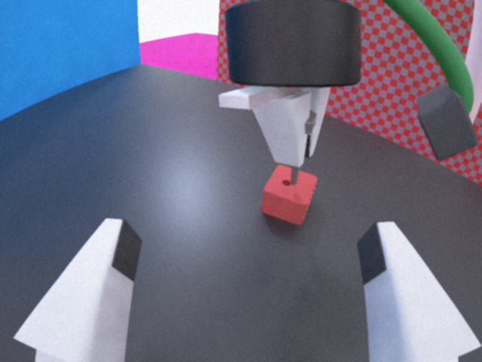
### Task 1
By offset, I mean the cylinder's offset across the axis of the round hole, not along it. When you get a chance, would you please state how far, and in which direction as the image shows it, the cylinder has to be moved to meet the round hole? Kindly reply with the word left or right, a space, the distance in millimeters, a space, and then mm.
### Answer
left 6 mm
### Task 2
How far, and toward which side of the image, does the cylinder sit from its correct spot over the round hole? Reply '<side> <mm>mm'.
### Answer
right 6mm
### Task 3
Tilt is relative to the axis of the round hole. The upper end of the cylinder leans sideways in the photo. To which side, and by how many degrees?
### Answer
Left, 4°
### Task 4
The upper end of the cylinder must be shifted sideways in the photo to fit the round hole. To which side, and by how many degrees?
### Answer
Right, 4°
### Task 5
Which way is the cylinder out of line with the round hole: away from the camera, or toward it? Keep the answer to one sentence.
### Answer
It is out of line toward the camera.
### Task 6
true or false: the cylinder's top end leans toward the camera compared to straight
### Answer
true
